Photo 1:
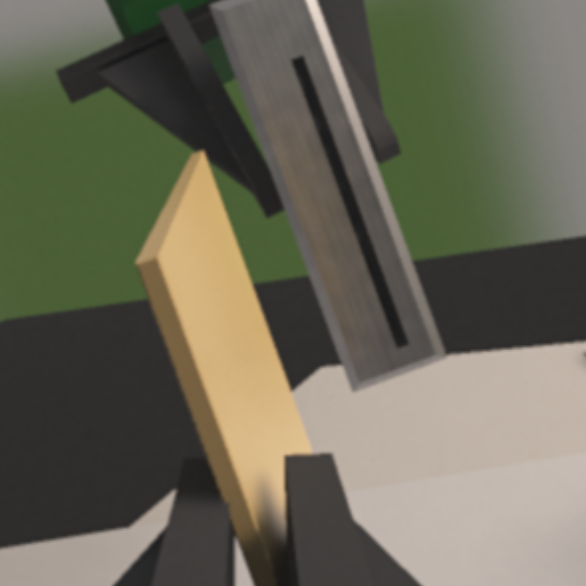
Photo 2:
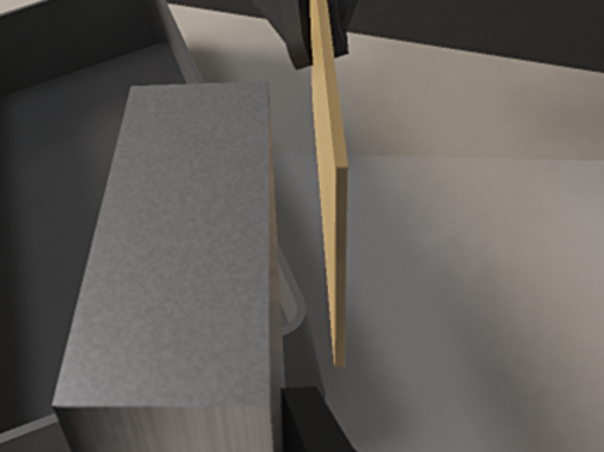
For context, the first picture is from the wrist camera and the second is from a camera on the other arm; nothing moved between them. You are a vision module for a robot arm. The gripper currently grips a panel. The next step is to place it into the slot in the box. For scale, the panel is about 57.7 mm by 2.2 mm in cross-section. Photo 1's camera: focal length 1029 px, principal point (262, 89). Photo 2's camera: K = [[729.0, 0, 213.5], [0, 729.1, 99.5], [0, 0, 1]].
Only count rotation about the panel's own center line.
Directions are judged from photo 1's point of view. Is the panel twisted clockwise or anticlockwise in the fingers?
anticlockwise
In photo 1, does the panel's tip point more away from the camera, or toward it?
away
